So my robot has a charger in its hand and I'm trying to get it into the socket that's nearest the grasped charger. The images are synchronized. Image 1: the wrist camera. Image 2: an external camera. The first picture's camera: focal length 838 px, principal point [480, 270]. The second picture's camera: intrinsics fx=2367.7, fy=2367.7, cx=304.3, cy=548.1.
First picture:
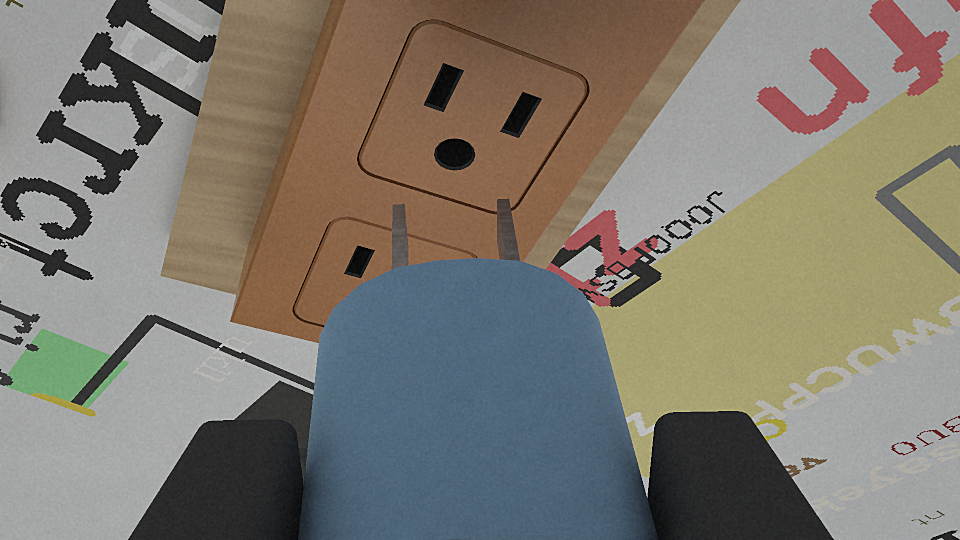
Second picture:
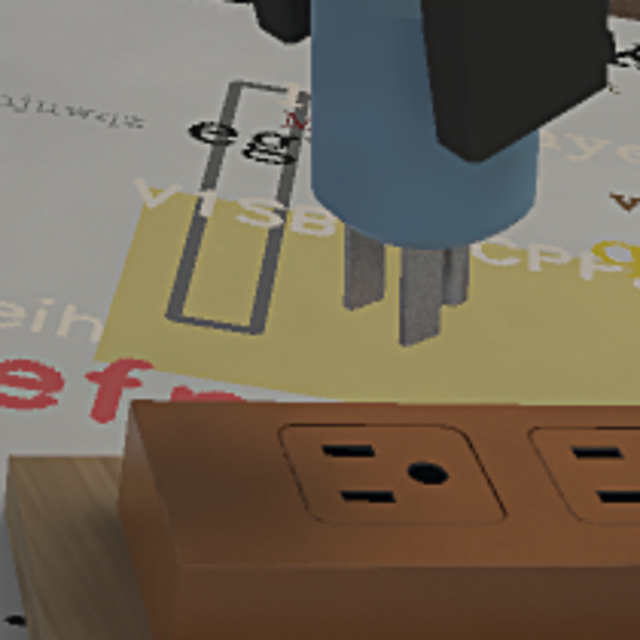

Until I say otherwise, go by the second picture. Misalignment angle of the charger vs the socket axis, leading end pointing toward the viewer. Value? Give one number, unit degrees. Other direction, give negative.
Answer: -3.0
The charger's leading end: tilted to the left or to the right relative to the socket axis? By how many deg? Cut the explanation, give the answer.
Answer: right, 7.9°
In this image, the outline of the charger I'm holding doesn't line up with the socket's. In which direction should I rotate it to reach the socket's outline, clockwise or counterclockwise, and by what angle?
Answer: Clockwise, 24.0°.
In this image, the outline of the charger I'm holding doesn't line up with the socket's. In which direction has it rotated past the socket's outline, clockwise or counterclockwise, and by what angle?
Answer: Counterclockwise, 24.0°.
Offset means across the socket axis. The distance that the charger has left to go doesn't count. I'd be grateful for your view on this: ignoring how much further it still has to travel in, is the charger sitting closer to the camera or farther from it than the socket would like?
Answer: closer
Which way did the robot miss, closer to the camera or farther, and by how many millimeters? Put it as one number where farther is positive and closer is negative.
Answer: -3.4 mm
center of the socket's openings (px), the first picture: [469, 127]
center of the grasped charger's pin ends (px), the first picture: [453, 253]
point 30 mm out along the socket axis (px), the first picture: [471, 270]
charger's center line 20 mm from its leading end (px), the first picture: [461, 365]
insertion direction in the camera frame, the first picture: [-0.02, -0.73, 0.68]
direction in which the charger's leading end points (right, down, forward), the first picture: [-0.07, -0.63, 0.77]
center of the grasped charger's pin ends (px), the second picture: [419, 311]
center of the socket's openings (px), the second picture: [390, 473]
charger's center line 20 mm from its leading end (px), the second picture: [423, 185]
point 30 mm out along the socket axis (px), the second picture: [424, 297]
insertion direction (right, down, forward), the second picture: [-0.14, 0.83, 0.54]
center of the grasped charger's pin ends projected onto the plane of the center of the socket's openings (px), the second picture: [386, 484]
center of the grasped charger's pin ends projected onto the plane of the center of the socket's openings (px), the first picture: [453, 113]
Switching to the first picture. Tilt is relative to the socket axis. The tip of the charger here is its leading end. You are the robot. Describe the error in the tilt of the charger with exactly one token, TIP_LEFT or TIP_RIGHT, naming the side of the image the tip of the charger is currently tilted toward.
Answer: TIP_LEFT
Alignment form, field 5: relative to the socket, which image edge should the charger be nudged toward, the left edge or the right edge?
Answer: Right edge
